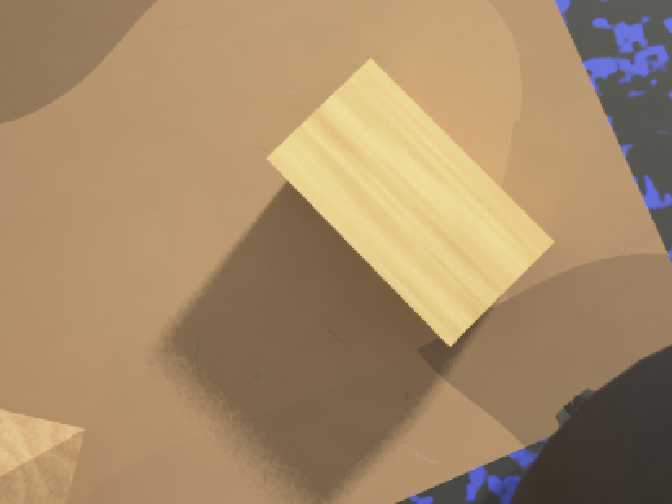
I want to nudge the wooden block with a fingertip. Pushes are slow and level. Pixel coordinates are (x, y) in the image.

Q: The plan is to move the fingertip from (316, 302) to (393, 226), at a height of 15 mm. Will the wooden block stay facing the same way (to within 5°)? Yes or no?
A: Yes
